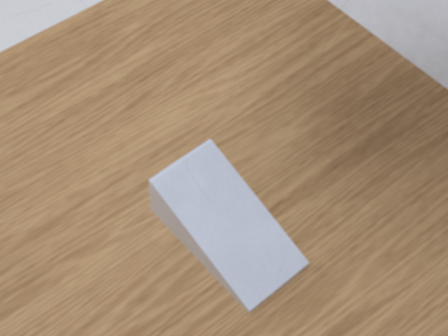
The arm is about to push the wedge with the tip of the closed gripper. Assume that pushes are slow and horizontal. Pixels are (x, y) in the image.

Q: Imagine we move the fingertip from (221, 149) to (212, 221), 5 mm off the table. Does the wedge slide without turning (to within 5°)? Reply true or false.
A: false
